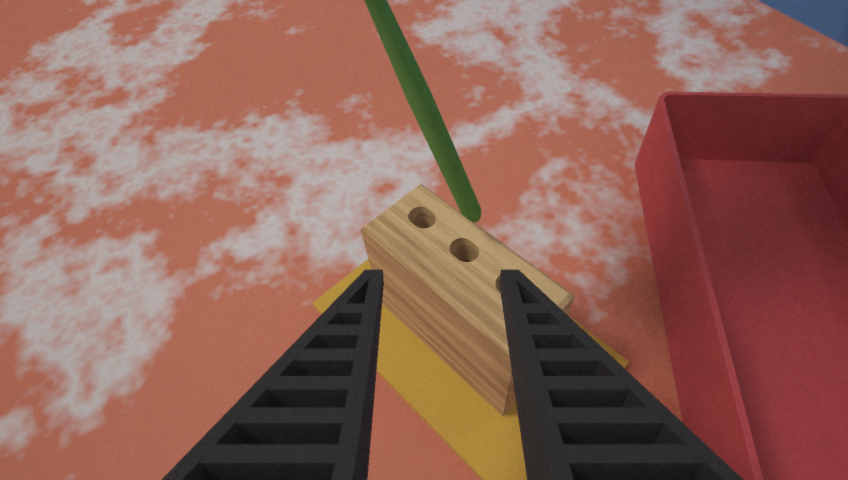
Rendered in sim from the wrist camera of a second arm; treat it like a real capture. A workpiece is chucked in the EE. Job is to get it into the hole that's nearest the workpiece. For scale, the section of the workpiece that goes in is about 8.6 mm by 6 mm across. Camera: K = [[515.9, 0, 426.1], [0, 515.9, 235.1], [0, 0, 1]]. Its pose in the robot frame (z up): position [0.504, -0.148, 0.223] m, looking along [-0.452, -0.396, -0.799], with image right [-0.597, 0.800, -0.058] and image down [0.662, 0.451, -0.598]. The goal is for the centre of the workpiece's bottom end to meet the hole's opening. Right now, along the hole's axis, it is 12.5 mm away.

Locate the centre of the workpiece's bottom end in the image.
[474, 217]
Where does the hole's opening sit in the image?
[464, 249]
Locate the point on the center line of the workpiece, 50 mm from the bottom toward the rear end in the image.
[425, 109]
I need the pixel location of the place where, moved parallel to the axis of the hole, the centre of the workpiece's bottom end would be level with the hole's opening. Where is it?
[473, 238]
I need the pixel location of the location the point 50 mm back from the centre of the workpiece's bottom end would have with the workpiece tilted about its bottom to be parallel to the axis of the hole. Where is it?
[476, 107]
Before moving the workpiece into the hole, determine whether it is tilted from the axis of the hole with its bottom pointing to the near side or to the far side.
Near side
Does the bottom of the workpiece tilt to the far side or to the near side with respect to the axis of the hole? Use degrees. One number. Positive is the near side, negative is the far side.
3
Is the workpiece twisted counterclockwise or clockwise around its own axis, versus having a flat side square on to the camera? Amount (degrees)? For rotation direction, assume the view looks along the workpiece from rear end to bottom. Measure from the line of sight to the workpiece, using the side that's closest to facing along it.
Counterclockwise, 28°
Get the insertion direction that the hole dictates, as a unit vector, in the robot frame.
[0.00, 0.00, -1.00]
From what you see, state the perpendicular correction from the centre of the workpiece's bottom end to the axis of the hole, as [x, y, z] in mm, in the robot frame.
[6.5, 0.1, 0.0]
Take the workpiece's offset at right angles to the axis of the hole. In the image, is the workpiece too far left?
No
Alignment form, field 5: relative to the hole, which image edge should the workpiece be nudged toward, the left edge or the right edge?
Left edge
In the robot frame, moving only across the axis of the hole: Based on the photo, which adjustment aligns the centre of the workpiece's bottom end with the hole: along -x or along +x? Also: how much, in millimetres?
+x, 6 mm
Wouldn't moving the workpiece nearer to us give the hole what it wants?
Yes
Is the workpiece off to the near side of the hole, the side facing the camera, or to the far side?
far
